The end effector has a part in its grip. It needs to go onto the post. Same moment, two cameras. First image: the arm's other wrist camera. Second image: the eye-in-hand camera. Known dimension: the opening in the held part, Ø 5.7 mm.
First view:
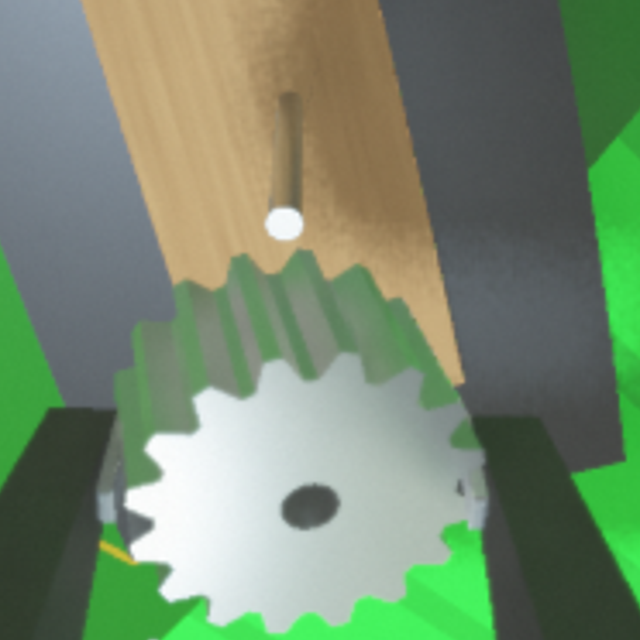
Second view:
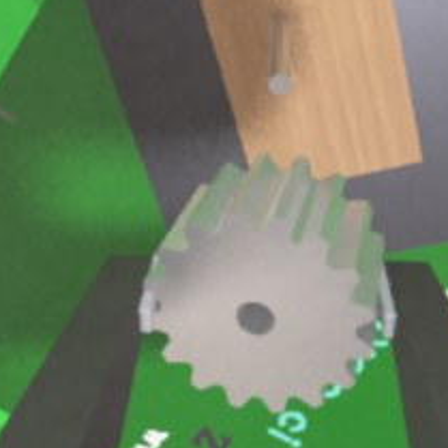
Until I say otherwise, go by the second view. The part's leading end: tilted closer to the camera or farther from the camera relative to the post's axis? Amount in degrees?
farther, 2°
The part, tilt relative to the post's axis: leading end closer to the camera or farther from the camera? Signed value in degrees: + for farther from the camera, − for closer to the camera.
2
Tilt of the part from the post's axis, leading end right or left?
right
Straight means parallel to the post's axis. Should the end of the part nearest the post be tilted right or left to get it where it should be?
left
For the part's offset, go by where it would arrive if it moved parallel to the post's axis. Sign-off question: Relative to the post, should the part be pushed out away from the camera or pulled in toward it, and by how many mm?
In toward the camera, 6.9 mm
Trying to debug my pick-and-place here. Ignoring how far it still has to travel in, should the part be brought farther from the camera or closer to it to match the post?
Closer
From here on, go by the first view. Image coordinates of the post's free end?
(284,224)
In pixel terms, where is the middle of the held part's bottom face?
(273,389)
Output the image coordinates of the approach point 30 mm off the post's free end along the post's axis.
(280,315)
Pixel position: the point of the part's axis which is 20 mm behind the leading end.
(309,506)
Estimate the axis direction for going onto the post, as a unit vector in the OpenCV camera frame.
[0.02, -0.40, 0.91]
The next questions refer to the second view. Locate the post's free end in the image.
(280,85)
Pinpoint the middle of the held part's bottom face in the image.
(282,245)
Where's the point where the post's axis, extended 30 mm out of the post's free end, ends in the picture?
(280,136)
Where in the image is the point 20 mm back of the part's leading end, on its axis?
(255,318)
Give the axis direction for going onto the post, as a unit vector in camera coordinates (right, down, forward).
[0.02, -0.41, 0.91]
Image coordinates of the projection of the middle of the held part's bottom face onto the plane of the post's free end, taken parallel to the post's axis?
(280,111)
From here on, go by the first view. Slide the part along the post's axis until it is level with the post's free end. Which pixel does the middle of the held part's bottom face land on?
(283,183)
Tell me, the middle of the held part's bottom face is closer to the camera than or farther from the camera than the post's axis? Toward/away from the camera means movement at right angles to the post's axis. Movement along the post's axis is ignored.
closer
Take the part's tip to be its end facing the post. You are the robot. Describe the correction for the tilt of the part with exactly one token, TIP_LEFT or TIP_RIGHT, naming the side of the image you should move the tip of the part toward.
TIP_RIGHT
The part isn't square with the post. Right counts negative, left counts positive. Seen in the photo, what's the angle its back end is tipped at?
-11°
